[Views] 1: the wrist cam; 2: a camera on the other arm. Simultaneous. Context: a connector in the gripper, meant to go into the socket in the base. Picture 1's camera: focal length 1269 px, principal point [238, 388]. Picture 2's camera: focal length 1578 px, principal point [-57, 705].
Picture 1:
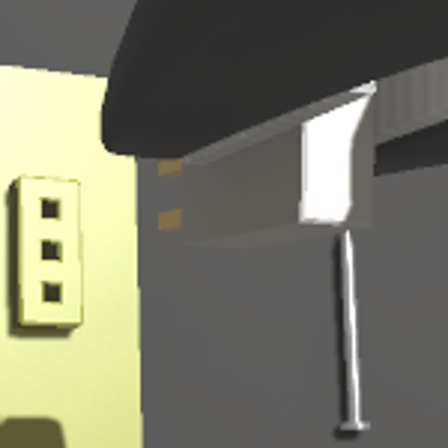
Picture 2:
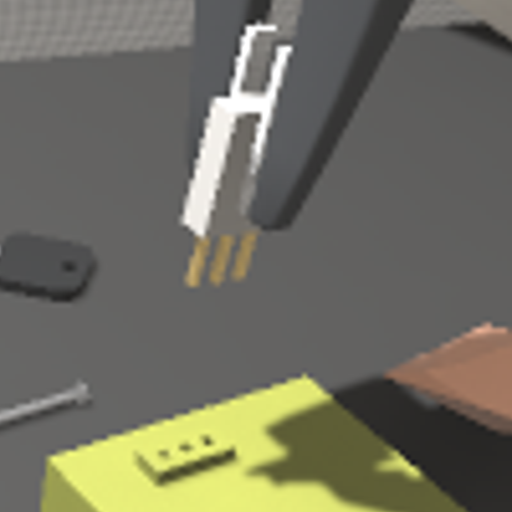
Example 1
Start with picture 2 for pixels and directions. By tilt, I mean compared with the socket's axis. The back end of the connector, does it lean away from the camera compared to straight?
Yes
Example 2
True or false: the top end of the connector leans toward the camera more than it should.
False
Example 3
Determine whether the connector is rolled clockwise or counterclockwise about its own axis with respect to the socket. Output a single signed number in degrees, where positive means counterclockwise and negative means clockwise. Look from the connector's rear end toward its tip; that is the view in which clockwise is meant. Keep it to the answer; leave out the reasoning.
0
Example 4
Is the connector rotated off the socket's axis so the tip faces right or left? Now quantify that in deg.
Left, 4°
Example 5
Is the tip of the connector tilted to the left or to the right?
The tip is tilted to the left.
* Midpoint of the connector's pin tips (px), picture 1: [166, 168]
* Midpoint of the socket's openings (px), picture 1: [51, 250]
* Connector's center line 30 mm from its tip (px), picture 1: [330, 115]
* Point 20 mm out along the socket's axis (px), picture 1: [108, 215]
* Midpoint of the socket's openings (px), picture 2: [187, 446]
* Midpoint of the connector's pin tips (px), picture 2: [215, 280]
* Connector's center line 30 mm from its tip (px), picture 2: [262, 110]
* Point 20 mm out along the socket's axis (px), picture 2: [204, 357]
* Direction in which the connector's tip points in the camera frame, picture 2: [-0.14, 0.73, 0.67]
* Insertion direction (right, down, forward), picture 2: [-0.05, 0.69, 0.72]
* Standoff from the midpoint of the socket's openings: 36.0 mm
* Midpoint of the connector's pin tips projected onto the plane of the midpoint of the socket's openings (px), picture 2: [182, 448]
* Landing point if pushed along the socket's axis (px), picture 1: [51, 242]
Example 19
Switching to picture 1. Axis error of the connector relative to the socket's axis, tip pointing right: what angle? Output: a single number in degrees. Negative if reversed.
-1
